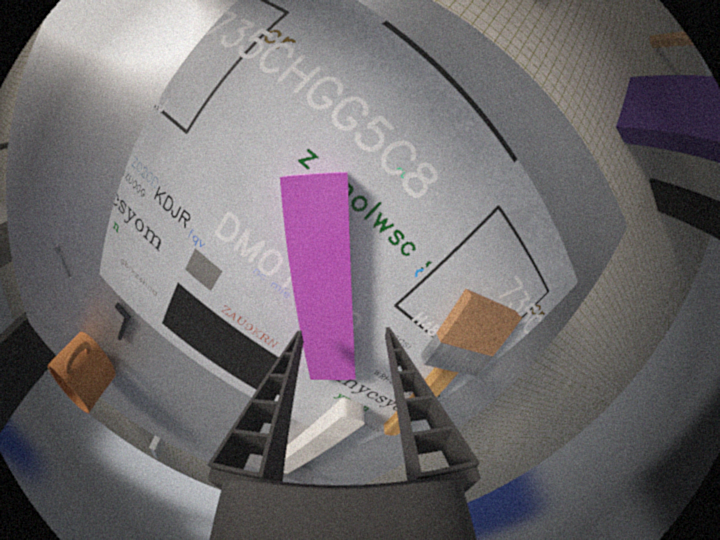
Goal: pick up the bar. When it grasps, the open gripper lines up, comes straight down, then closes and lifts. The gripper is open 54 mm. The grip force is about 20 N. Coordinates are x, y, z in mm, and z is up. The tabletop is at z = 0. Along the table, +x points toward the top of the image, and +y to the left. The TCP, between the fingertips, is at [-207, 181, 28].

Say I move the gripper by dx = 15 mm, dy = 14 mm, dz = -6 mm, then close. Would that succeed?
No.
